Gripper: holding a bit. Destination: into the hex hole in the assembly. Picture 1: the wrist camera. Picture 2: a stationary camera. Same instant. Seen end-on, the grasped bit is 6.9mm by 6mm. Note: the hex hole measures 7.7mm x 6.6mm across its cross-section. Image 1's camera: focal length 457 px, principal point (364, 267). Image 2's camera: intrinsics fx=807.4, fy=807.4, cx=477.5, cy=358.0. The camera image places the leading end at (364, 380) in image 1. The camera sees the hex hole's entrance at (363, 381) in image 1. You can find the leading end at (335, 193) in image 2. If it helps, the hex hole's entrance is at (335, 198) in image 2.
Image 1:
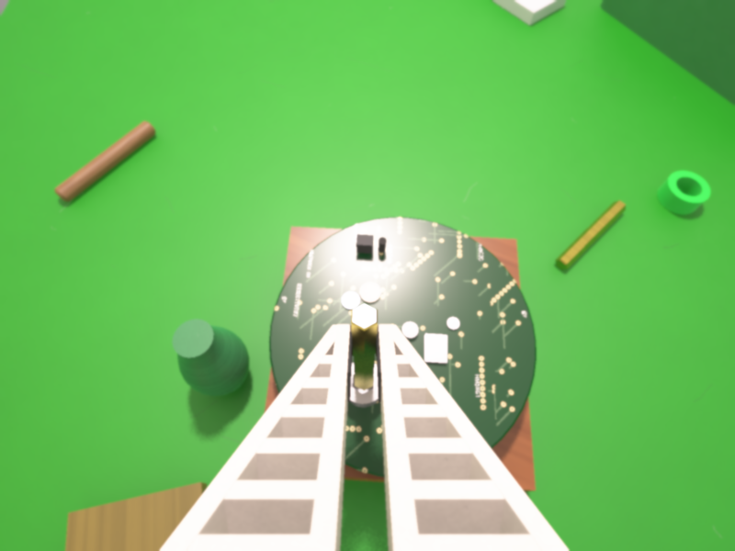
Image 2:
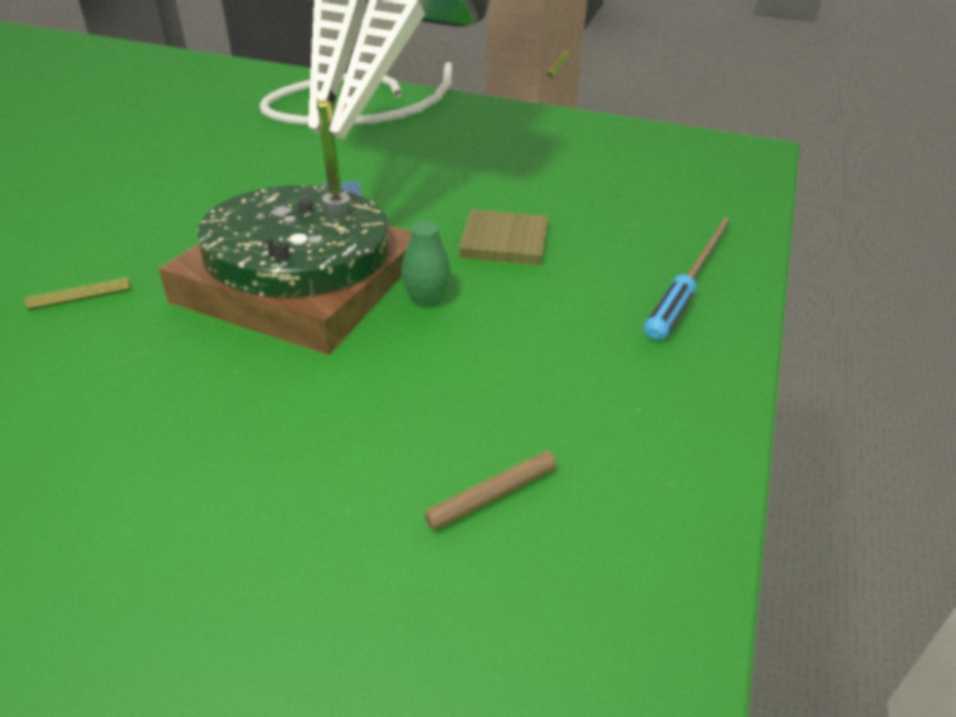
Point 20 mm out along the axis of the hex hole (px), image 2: (333, 162)
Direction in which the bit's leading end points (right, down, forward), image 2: [0.00, 0.73, 0.68]
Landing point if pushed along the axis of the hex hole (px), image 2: (335, 197)
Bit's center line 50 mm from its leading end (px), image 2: (323, 102)
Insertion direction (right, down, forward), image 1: [0.00, 0.40, 0.92]
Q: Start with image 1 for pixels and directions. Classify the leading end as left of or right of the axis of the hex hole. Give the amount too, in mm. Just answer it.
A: Right, 0.3 mm
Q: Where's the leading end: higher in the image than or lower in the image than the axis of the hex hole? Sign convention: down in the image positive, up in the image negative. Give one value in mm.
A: 0.1
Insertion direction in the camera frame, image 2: [-0.05, 0.81, 0.59]
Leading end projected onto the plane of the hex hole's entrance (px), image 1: (364, 382)
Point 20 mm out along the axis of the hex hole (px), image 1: (362, 370)
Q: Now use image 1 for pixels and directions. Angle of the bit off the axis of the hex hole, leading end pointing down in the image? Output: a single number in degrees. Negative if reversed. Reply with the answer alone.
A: 7
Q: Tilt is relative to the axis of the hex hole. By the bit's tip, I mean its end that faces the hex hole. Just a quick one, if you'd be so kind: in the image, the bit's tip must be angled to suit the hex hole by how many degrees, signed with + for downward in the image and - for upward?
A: -7°
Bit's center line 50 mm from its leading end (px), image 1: (364, 316)
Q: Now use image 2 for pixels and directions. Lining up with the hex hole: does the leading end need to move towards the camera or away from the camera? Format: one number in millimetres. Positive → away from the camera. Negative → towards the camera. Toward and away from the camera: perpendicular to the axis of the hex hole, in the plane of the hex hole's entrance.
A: -0.3
